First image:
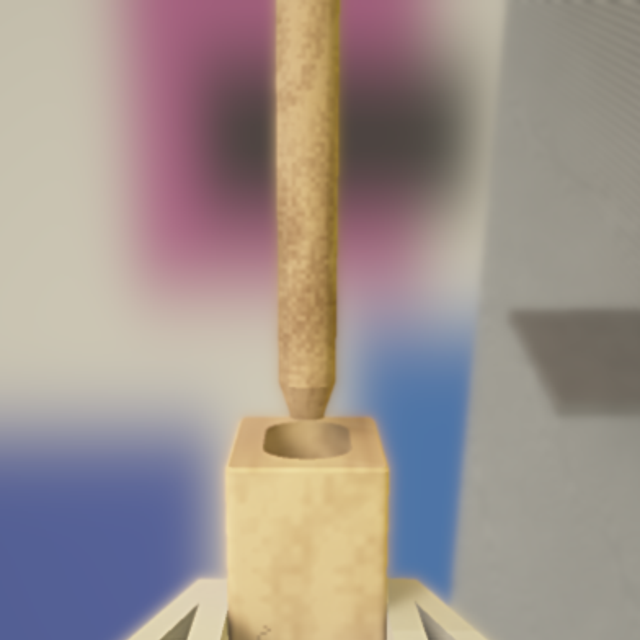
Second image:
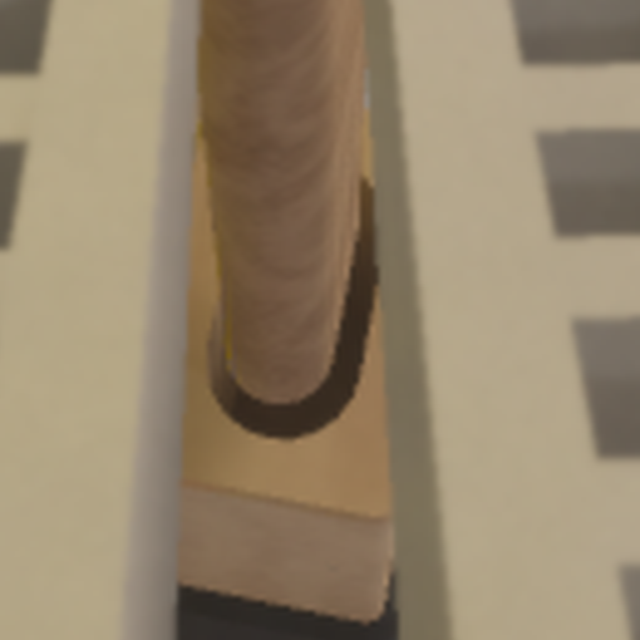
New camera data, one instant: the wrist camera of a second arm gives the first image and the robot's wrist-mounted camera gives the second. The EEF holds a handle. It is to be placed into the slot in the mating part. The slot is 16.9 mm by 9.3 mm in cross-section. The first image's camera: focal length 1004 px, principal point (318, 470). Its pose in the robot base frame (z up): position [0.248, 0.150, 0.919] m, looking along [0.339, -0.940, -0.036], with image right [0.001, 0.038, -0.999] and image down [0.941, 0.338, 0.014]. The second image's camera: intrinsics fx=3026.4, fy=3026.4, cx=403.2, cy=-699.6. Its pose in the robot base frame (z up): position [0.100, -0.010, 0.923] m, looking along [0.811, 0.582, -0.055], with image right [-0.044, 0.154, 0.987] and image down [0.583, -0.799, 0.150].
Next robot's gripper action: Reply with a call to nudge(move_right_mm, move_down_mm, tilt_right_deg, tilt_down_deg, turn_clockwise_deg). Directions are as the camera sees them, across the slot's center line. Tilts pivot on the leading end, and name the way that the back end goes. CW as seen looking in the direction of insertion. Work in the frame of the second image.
nudge(0.2, -1.0, 0, 0, 0)
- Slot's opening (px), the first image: (307, 438)
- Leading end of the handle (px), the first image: (307, 411)
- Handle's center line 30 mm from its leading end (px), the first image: (307, 117)
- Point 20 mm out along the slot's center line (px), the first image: (307, 249)
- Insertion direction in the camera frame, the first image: [0.00, 0.96, 0.27]
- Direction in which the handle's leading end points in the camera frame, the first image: [0.00, 0.96, 0.27]
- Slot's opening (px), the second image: (297, 293)
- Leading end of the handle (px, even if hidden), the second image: (293, 298)
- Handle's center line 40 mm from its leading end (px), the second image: (288, 89)
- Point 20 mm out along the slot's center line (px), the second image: (296, 201)
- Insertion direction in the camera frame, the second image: [-0.03, 0.53, 0.85]
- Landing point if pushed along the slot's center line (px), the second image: (294, 310)
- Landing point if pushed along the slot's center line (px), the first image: (307, 436)
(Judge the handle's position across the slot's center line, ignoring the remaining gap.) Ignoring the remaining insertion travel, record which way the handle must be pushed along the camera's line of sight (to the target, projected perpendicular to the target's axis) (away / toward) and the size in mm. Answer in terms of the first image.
Toward, 1.0 mm
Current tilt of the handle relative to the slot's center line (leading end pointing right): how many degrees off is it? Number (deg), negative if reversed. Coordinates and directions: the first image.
0
